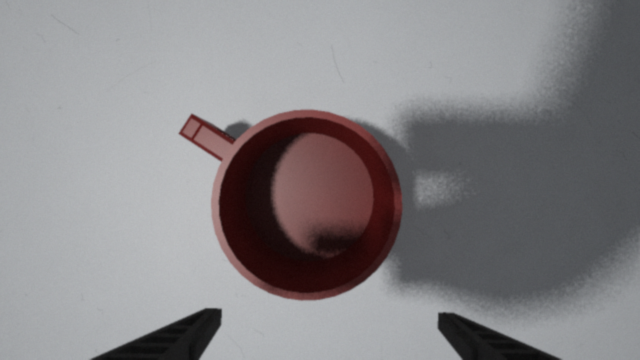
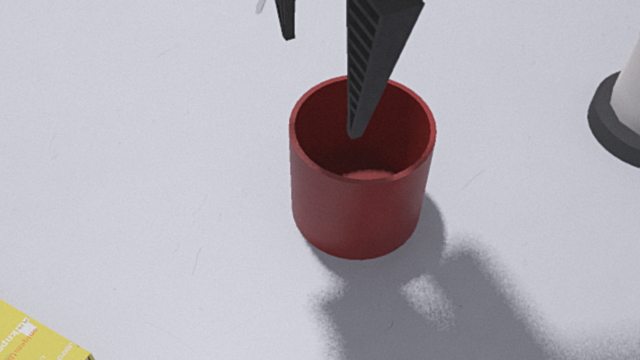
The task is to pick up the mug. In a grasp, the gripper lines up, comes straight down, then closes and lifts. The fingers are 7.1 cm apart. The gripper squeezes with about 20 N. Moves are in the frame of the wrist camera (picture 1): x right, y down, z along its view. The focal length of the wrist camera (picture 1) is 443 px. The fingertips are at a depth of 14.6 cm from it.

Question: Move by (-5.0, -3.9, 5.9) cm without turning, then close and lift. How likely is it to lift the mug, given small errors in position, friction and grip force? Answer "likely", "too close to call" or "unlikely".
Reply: too close to call

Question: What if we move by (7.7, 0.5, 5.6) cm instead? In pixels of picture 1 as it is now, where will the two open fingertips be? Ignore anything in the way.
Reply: (417, 289) and (573, 292)
